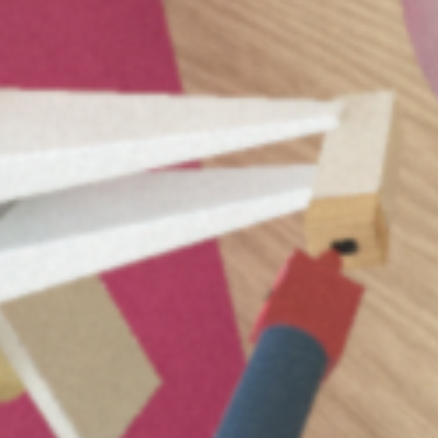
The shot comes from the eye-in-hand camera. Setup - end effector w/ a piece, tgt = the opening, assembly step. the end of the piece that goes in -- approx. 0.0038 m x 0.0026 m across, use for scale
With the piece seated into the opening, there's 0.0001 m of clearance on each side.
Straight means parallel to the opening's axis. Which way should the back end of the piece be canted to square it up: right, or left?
It should be canted right.
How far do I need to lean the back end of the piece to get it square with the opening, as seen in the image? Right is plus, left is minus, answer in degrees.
7°
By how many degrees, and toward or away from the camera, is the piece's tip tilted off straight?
3 degrees, away from the camera.
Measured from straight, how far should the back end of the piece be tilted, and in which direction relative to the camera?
3°, away from the camera
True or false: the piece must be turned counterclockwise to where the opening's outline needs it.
True
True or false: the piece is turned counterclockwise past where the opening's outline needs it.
False
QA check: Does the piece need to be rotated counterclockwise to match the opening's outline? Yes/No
Yes
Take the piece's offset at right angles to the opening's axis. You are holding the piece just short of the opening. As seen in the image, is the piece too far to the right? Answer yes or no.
No
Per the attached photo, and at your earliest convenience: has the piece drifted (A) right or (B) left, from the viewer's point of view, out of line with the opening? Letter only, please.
B
